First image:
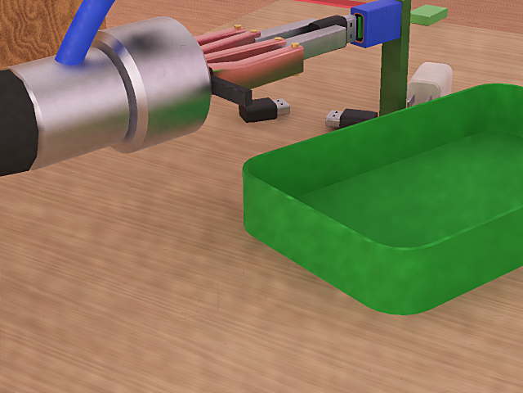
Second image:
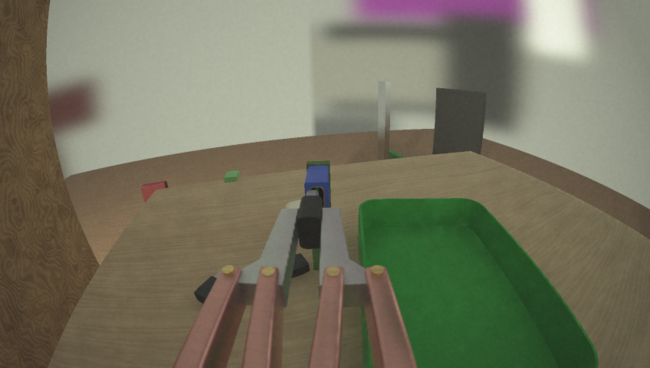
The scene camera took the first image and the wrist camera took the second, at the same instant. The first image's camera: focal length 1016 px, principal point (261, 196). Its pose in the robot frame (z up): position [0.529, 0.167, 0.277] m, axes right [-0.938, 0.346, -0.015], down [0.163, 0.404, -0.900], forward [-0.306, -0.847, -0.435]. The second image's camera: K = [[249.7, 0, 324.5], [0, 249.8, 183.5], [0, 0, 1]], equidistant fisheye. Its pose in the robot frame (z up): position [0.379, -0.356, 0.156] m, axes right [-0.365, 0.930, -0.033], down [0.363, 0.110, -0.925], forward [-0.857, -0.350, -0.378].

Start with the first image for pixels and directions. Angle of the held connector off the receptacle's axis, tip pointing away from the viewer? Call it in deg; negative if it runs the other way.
0

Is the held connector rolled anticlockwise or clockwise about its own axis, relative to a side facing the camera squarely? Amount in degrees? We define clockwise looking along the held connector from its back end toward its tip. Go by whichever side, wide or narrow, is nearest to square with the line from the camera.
23 degrees clockwise
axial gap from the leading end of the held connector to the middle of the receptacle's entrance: 3.3 mm
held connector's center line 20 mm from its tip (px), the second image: (311, 219)
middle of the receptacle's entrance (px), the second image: (317, 200)

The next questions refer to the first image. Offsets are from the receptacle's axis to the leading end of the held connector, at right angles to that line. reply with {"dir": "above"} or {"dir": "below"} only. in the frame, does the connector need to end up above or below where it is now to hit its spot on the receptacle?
{"dir": "below"}

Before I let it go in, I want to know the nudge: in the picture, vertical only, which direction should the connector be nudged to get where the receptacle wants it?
Down
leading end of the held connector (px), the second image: (313, 202)
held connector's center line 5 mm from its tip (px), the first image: (346, 29)
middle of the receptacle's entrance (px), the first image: (358, 27)

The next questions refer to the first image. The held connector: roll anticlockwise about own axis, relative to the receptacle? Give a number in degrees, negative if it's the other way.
0
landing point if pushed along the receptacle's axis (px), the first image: (356, 26)
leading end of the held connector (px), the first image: (352, 27)
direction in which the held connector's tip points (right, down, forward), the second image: [0.01, -0.38, 0.93]
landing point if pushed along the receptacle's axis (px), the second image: (313, 200)

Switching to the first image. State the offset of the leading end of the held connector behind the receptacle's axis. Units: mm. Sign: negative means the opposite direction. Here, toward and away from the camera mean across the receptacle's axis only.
2.1

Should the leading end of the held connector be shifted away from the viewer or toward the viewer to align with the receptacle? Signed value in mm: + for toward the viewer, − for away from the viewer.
2.1
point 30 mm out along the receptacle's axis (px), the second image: (315, 225)
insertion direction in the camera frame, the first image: [0.75, -0.30, 0.59]

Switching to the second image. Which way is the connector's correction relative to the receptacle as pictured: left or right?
Right

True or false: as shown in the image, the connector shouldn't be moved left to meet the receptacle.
True
